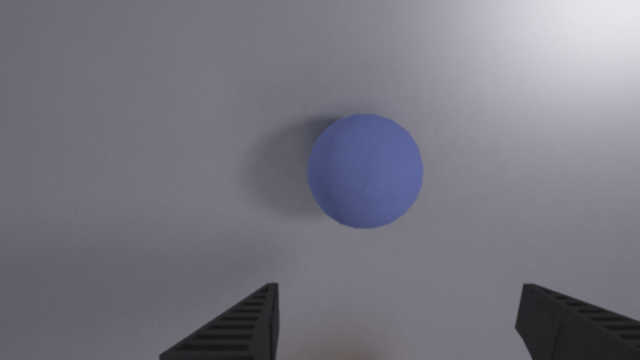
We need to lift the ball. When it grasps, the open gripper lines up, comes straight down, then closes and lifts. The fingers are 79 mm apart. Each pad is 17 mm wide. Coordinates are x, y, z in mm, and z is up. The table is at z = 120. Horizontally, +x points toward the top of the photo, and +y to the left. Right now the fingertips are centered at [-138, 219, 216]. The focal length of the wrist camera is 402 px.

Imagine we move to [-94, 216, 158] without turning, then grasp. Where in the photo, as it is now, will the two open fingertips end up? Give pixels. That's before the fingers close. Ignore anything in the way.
[294, 135] and [477, 137]

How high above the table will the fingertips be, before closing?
38 mm

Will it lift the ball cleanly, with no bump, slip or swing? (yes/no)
no

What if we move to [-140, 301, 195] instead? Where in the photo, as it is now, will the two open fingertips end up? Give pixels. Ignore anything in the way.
[62, 277] and [273, 278]
